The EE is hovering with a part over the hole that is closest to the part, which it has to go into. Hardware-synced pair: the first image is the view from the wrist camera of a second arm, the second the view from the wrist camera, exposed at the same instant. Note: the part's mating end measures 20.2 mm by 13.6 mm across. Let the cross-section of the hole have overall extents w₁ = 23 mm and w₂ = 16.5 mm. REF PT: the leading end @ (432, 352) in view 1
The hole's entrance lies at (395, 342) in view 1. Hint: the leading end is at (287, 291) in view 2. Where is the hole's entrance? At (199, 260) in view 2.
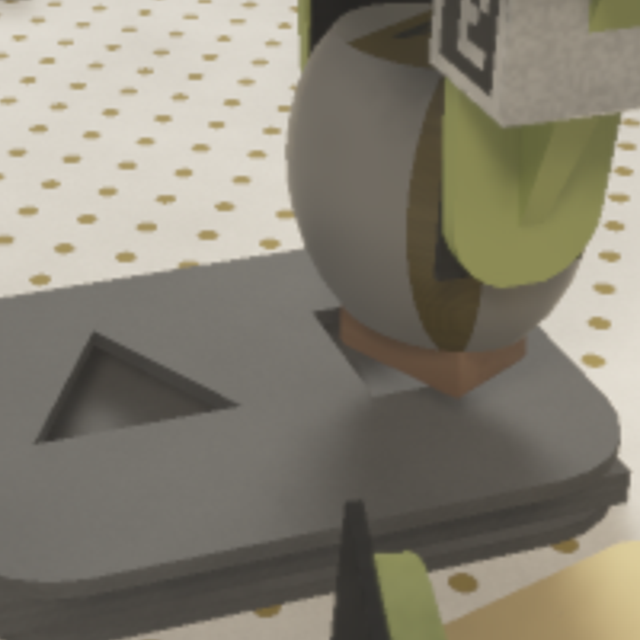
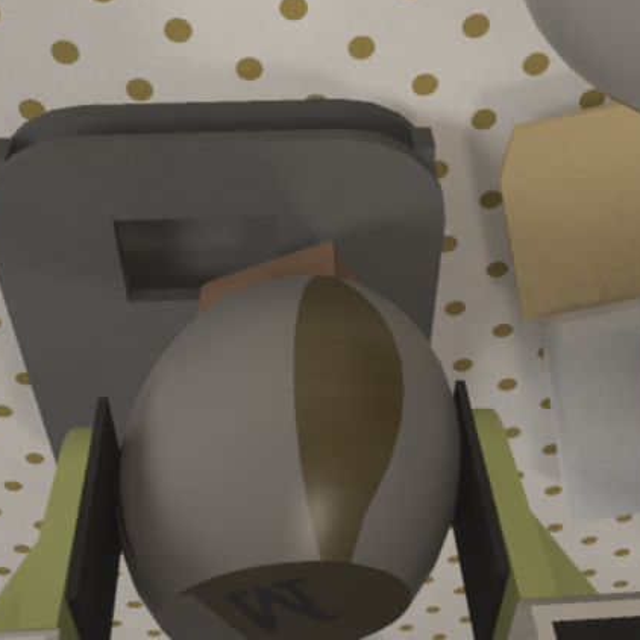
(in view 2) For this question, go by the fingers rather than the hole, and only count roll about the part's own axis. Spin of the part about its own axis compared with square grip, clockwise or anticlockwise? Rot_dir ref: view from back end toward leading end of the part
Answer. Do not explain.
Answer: Anticlockwise
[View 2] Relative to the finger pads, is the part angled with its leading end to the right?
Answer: Yes
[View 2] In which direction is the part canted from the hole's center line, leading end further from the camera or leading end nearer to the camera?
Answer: Nearer
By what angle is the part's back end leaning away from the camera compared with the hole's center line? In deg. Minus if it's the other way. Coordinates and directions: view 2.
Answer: 2
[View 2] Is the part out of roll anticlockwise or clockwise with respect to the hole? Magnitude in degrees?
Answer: 25 degrees anticlockwise
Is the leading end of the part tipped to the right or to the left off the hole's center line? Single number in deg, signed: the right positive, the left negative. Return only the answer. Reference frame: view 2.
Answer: 2
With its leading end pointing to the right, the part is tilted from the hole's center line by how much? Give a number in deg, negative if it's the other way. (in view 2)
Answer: 2
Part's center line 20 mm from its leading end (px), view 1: (433, 217)
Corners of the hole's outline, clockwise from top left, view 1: (311, 311), (415, 293), (485, 375), (373, 396)
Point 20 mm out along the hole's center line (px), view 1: (401, 216)
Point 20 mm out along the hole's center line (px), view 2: (190, 368)
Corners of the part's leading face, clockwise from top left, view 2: (206, 283), (330, 240), (367, 298), (249, 336)
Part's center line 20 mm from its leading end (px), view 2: (286, 410)
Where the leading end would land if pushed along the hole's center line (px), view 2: (286, 260)
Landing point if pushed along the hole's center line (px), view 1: (430, 391)
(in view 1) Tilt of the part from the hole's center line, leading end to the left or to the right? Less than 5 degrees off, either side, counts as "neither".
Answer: neither
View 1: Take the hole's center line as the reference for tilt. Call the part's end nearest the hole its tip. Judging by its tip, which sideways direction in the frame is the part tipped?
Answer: Right
